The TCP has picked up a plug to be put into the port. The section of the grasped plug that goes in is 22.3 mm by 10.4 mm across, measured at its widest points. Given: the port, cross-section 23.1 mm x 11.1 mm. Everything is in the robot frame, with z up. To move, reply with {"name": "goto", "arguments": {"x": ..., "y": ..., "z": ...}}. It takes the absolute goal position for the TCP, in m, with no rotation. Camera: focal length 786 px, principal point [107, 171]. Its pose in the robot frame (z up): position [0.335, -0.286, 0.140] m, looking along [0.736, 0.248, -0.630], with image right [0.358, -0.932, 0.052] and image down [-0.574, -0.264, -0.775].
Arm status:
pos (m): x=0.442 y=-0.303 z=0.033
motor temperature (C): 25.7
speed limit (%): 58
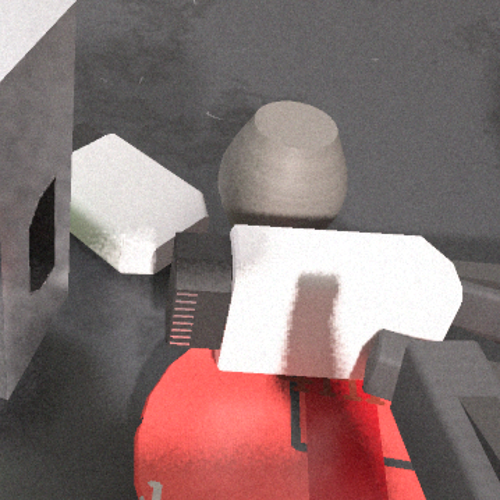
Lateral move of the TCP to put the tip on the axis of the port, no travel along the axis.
{"name": "goto", "arguments": {"x": 0.442, "y": -0.303, "z": 0.037}}
